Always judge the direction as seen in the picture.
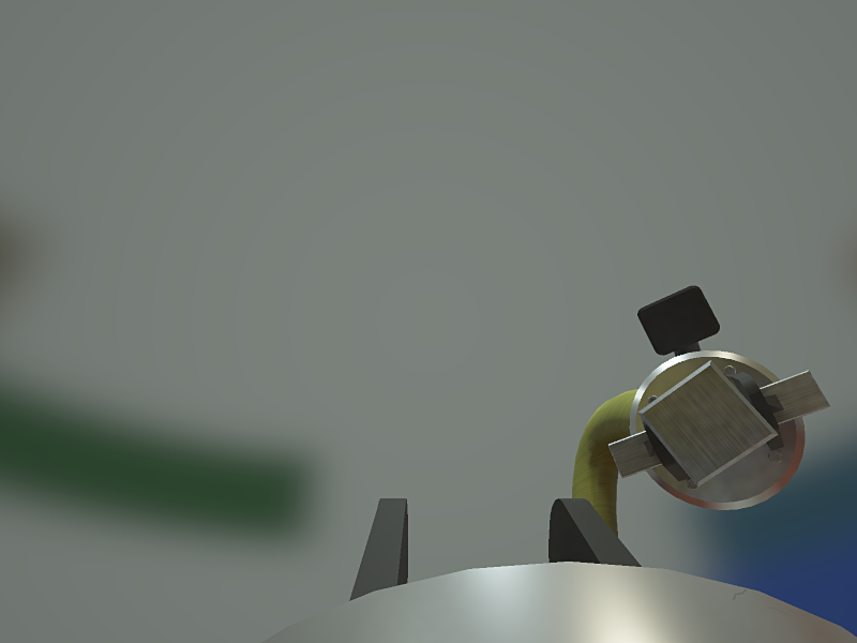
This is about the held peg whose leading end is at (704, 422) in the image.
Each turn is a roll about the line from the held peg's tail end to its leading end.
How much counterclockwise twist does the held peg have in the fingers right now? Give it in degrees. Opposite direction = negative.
+14.3
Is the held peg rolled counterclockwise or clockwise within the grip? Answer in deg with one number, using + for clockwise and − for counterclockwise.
-14.3
